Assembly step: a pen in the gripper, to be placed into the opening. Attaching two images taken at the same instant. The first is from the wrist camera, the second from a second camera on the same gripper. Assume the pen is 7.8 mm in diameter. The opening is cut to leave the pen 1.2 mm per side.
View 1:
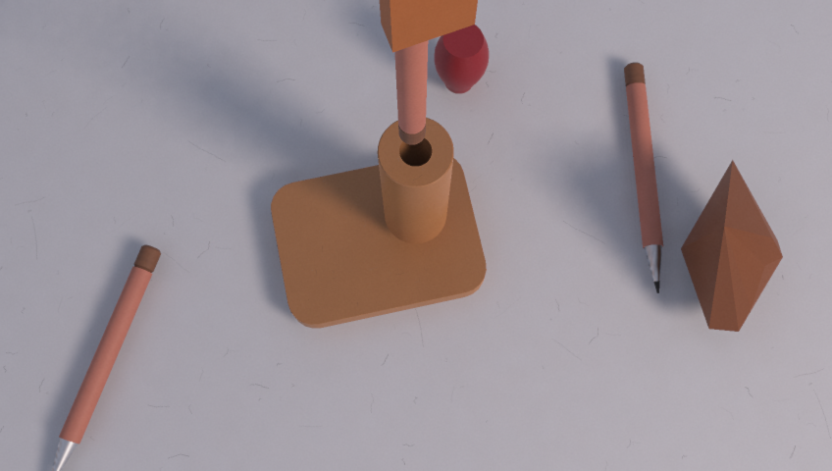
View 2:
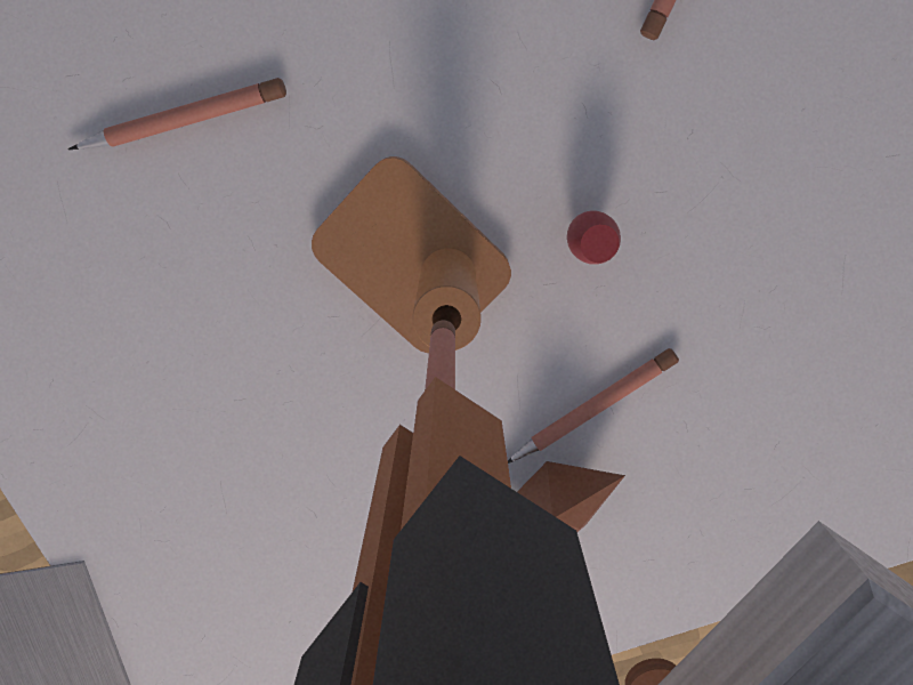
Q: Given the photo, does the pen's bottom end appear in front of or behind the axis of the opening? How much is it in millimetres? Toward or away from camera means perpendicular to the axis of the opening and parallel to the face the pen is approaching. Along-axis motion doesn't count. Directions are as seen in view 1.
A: 0.5 mm in front

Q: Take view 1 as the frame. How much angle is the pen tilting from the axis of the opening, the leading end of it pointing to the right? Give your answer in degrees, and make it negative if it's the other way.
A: 0

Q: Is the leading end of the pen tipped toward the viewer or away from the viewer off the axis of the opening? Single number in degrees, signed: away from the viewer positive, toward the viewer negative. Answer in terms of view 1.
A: 0

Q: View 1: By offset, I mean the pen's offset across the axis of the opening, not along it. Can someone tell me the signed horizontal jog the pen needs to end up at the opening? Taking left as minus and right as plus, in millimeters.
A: +1.0 mm

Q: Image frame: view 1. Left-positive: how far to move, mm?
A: -1.0 mm
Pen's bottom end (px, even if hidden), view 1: (412, 133)
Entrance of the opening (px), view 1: (415, 151)
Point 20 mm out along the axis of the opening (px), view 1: (415, 126)
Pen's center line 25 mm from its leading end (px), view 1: (411, 98)
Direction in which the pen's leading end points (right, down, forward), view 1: [0.00, 0.26, 0.97]
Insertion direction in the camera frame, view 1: [0.00, 0.26, 0.96]
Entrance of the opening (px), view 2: (446, 319)
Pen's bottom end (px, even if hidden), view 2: (443, 330)
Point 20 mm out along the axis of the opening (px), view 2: (446, 336)
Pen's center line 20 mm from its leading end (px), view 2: (442, 350)
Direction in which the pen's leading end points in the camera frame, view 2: [0.00, -0.31, 0.95]
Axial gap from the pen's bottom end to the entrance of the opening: 15.7 mm
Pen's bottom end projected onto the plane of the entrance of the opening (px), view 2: (443, 317)
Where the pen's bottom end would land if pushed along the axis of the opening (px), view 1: (412, 152)

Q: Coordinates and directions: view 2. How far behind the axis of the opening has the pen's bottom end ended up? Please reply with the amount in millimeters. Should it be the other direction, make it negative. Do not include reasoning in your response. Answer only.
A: -0.5
